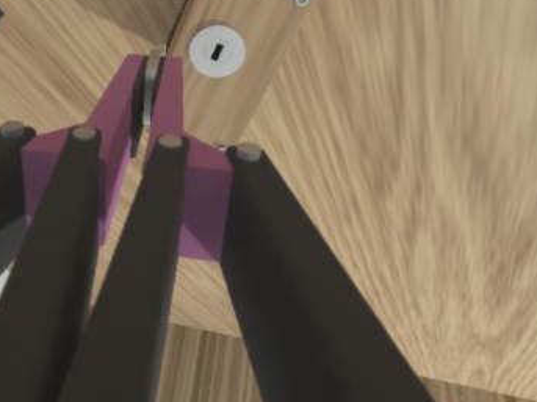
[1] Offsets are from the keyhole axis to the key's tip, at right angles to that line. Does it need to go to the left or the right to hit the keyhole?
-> right
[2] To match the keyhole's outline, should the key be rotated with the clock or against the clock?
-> with
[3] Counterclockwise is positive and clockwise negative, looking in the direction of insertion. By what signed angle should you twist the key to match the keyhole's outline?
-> -17°
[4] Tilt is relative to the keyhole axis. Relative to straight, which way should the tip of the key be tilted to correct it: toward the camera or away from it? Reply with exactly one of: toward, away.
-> toward
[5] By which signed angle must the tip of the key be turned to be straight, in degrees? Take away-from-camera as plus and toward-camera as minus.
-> -2°
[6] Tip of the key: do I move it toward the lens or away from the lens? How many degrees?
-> Toward the lens, 2°
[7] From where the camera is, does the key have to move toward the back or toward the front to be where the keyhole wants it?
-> back
